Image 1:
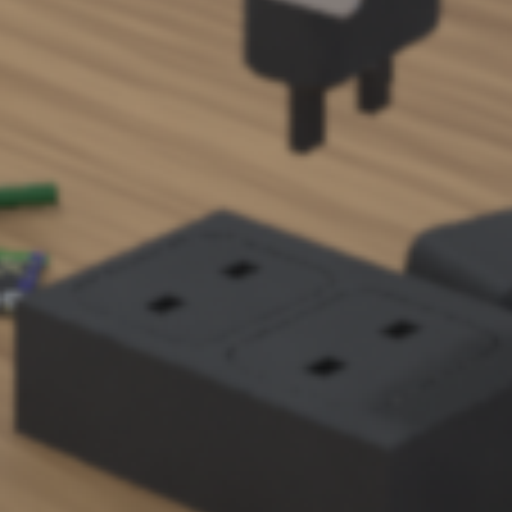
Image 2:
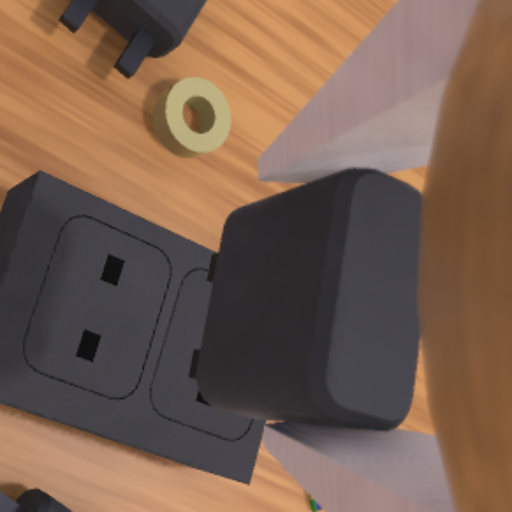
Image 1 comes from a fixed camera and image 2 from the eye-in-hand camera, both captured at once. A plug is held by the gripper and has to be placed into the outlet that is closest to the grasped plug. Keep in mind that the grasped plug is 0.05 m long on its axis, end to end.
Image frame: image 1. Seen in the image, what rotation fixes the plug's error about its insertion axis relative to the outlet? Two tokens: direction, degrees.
clockwise 4.7

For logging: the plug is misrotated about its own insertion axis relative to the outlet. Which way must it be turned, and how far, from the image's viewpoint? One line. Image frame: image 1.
clockwise 4.7 degrees

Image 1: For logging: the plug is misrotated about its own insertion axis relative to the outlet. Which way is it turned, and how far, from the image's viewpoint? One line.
counterclockwise 4.7 degrees

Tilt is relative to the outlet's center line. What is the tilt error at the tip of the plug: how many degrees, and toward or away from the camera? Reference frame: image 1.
2.4° away from the camera

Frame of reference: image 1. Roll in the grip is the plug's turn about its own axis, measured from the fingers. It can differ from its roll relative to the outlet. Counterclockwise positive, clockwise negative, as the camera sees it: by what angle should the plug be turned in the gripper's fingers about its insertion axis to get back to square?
16.5°

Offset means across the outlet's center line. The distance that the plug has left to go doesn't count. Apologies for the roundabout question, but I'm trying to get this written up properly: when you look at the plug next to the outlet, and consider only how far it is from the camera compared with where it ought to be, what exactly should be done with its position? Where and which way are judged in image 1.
Move it closer to the camera

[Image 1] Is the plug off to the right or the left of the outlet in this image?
The left
